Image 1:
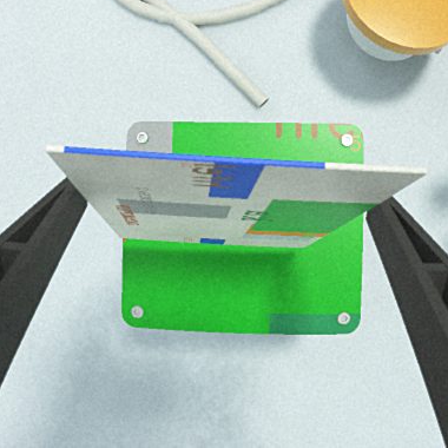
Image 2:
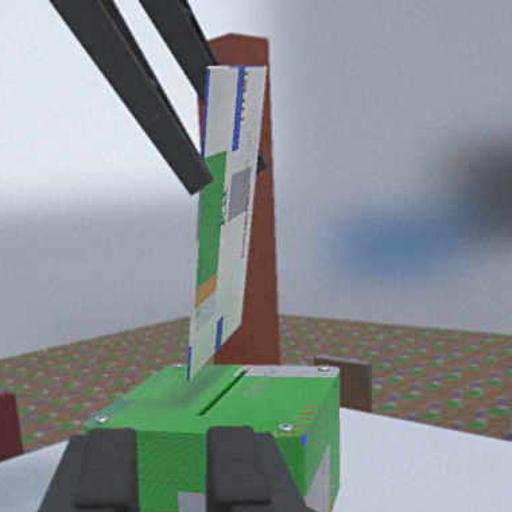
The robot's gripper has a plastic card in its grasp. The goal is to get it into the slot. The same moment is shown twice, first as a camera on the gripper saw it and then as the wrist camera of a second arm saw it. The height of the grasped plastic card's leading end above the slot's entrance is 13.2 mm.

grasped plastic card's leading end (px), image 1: [212, 242]
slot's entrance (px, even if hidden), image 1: [227, 229]
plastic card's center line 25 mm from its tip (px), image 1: [217, 229]
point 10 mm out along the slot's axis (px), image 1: [225, 230]
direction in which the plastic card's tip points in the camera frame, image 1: [-0.07, 0.33, 0.94]
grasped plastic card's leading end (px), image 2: [216, 349]
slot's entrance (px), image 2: [225, 389]
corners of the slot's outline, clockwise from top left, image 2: [197, 414], [243, 369], [248, 370], [202, 414]
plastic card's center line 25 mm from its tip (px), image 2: [222, 278]
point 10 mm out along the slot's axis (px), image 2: [223, 361]
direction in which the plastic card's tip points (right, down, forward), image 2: [-0.06, 0.88, 0.47]
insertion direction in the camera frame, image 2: [0.07, 0.95, 0.29]
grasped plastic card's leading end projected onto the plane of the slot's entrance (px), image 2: [218, 386]
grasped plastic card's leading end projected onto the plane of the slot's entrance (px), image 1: [216, 240]
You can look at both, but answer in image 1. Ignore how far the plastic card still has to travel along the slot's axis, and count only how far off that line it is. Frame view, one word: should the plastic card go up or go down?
up
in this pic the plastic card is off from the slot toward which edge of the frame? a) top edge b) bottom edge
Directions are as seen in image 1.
b
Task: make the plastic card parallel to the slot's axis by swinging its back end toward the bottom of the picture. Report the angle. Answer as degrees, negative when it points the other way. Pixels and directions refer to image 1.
11
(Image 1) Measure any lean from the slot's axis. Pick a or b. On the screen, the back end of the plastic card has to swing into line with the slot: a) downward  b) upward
a
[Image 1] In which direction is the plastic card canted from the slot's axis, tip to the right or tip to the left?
left
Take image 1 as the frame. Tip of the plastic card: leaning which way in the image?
Left
